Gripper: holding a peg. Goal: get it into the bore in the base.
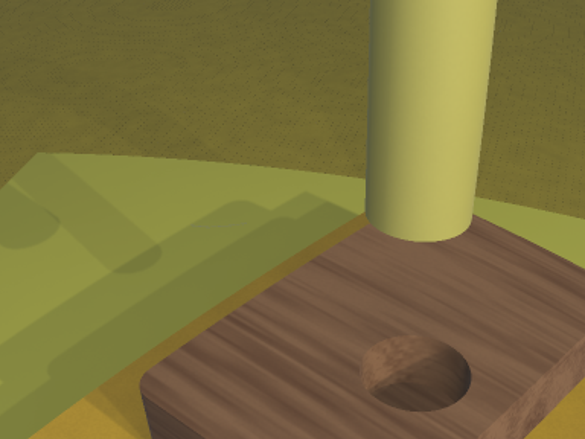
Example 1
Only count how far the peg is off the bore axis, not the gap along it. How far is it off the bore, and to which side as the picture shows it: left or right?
2.4 mm to the left
